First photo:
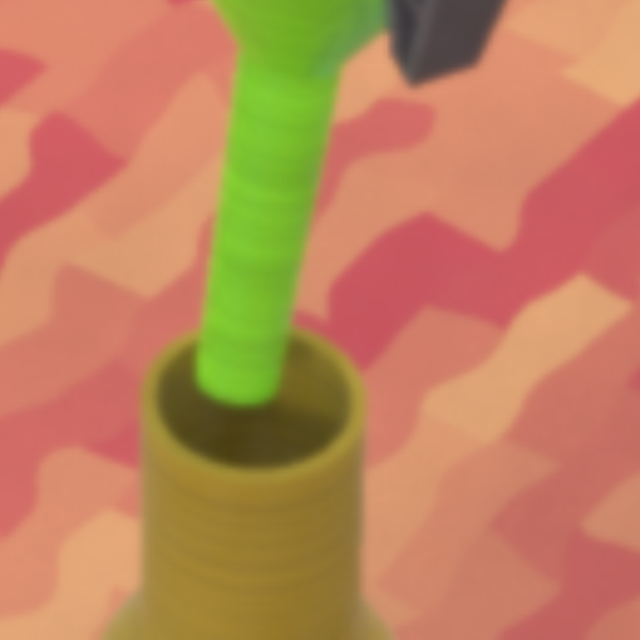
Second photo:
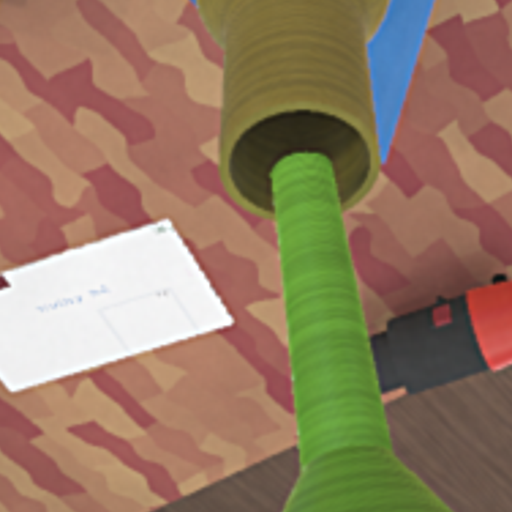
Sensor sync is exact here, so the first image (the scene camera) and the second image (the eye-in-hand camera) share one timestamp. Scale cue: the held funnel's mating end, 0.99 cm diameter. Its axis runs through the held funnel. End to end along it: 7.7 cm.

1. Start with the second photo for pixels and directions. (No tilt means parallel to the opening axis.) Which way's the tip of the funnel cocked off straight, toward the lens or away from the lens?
Toward
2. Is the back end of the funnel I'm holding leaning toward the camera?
No.
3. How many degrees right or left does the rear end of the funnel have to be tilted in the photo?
6° left.
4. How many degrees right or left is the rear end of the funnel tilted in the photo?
6° right.
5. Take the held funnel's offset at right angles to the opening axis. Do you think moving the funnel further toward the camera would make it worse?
Yes
